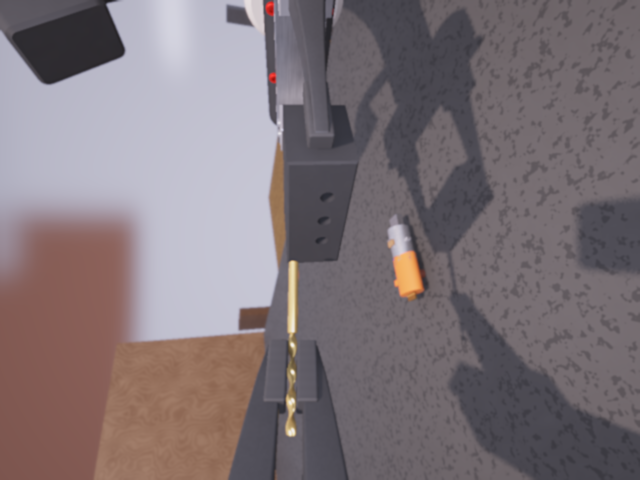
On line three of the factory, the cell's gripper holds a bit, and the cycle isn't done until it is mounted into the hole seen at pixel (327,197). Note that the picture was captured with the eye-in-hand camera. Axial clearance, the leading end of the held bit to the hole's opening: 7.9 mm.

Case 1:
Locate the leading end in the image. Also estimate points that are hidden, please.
(293, 261)
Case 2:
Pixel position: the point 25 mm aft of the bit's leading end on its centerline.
(292, 334)
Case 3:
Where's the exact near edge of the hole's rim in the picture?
(327, 192)
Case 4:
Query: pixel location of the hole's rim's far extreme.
(327, 202)
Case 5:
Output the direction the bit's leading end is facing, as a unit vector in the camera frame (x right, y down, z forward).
[-0.01, -0.95, 0.32]
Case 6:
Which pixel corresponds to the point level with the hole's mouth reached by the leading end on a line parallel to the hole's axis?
(292, 243)
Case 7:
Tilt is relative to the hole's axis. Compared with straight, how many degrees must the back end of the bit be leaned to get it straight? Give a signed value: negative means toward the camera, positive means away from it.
-16°
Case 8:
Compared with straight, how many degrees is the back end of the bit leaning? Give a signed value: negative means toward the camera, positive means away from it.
+16°
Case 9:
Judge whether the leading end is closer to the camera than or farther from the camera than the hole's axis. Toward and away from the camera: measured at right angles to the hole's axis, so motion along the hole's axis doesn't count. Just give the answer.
farther
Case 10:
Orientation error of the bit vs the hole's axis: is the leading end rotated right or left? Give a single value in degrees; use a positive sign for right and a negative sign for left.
6
